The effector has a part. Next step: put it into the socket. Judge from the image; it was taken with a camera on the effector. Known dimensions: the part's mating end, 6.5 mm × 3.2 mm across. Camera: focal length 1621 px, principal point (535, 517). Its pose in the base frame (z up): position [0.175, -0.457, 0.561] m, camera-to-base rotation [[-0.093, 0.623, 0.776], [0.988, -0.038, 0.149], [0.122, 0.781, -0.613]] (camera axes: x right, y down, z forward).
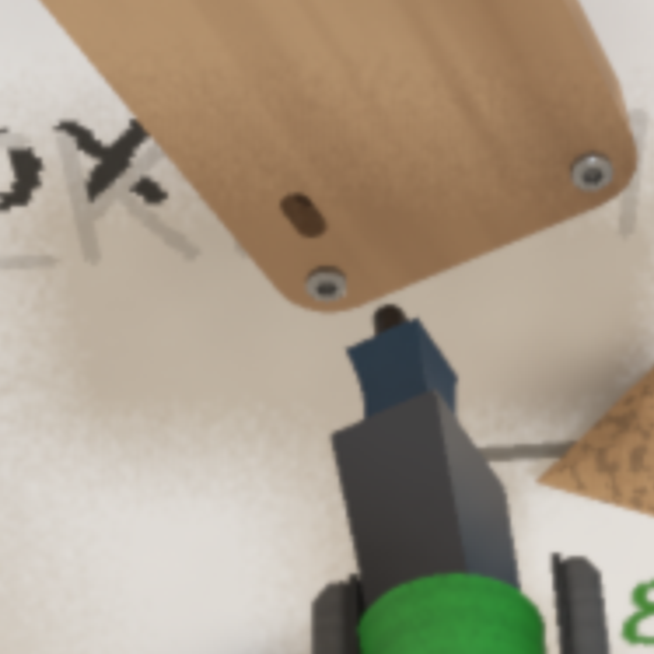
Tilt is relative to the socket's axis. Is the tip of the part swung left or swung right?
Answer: It's swung left.
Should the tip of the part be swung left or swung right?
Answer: It should be swung right.
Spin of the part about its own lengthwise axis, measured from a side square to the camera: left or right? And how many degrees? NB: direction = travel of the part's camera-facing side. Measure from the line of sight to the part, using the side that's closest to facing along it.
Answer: 19 degrees left
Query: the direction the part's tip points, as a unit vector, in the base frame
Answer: [0.03, -0.06, -1.00]
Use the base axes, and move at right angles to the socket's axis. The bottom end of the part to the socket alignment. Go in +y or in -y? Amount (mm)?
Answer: 8 mm -y
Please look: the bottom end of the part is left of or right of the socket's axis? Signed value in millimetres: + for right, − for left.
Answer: 8
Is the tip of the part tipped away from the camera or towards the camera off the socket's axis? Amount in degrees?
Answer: 2 degrees away
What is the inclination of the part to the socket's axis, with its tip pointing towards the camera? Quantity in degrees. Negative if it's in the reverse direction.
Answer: -2
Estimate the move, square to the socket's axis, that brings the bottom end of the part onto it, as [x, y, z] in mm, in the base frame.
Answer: [4.2, -8.3, 0.0]
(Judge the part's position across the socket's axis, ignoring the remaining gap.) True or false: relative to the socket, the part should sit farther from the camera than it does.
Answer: True
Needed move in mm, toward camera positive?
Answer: -4 mm
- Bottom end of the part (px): (395, 326)
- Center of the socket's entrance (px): (303, 215)
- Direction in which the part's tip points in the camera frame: [-0.18, -0.76, 0.63]
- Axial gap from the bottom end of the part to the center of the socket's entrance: 21 mm
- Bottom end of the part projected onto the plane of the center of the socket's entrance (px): (381, 184)
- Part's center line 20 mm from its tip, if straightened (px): (410, 482)
